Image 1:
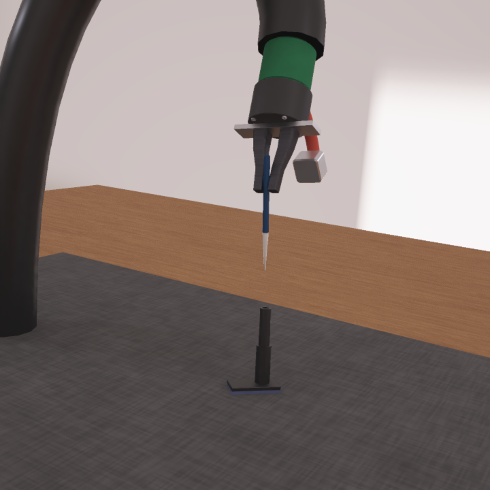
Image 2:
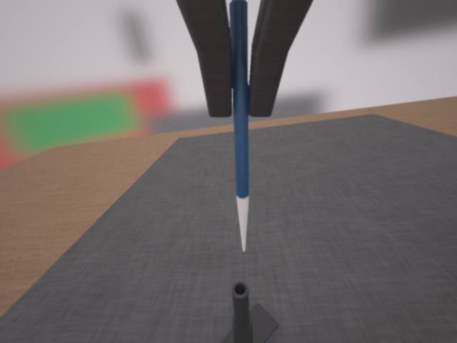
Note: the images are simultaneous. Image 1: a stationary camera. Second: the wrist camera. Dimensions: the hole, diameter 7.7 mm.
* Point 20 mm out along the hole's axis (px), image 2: (238, 269)

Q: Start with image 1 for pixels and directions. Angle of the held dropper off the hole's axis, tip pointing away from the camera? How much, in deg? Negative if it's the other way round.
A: 1

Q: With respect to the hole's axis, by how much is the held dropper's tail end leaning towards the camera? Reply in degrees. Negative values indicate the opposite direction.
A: 1
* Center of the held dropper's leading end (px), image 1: (264, 270)

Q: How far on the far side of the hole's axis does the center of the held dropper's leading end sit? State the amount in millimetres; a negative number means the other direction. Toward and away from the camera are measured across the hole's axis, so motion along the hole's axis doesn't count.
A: 2.4
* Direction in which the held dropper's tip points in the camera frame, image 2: [0.05, 0.89, 0.45]
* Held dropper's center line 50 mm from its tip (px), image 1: (265, 220)

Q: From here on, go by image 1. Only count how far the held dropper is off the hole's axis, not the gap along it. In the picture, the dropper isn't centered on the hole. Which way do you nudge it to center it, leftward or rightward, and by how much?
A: Rightward, 2.9 mm

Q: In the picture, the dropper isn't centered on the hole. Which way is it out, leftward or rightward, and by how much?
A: Leftward, 2.9 mm
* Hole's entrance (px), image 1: (265, 307)

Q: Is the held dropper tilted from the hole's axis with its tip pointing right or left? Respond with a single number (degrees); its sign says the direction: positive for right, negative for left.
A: 2

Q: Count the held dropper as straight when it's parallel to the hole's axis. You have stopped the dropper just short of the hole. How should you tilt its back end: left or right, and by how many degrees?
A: Right, 2°
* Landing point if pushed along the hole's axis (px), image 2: (245, 290)
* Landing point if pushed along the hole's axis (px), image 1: (262, 307)
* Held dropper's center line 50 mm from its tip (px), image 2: (242, 174)
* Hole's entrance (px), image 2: (240, 289)
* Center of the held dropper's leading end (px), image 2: (243, 250)
